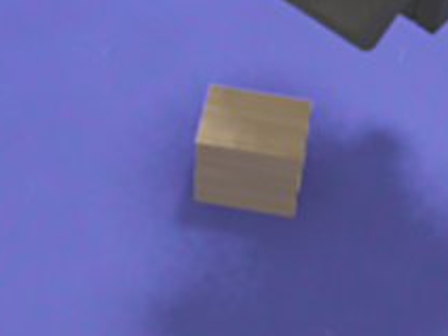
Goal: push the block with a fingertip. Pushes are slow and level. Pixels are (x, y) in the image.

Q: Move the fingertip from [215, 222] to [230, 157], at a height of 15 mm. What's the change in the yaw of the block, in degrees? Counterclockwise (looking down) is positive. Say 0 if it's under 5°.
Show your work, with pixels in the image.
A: In the image, it goes mostly up.
The center of mass is at [252, 151]. Projected to the push's height, it's at [251, 159].
The push's line passes left of the center of mass.
Pushing up, left of the center of mass, turns it clockwise.
Answer: -31
